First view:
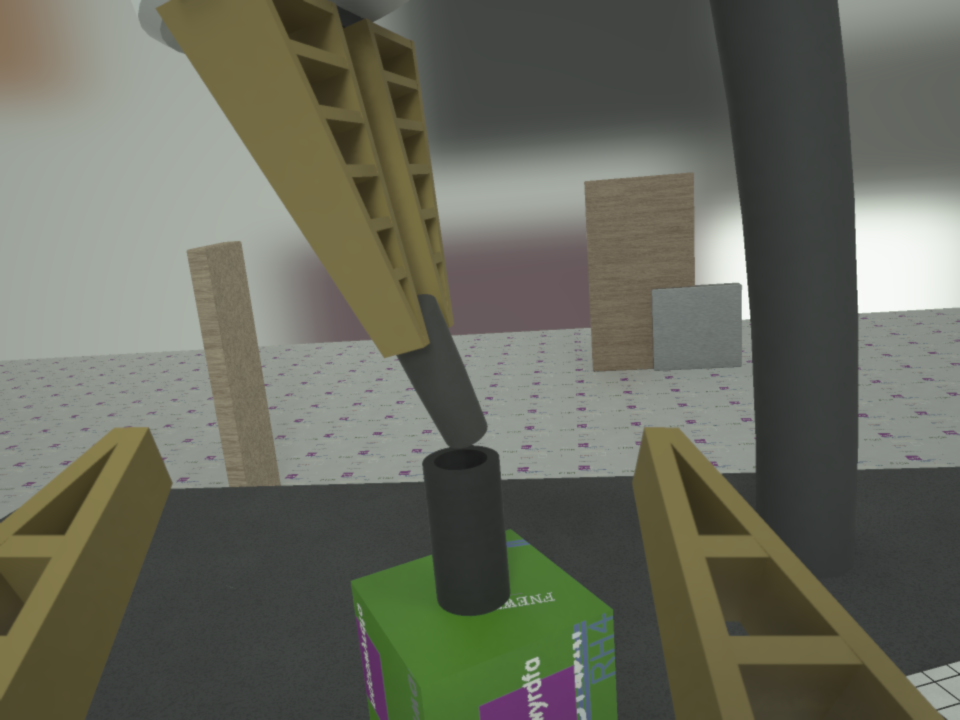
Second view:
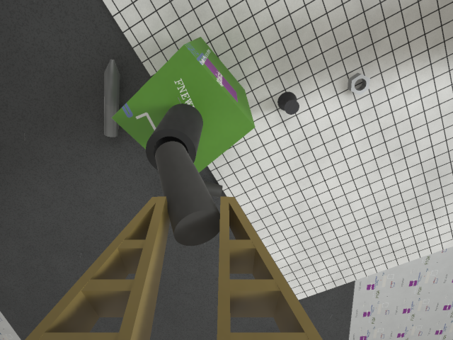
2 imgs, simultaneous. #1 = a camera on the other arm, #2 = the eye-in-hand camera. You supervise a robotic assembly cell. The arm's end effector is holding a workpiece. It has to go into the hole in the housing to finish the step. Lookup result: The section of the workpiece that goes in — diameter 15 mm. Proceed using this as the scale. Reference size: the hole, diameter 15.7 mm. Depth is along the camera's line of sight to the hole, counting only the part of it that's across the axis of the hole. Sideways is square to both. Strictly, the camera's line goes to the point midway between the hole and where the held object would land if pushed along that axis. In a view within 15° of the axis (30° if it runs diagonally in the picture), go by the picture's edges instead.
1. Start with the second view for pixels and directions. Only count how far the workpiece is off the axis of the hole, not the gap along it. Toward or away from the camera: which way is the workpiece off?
Toward the camera
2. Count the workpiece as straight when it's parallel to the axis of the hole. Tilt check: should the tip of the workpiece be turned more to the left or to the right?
right
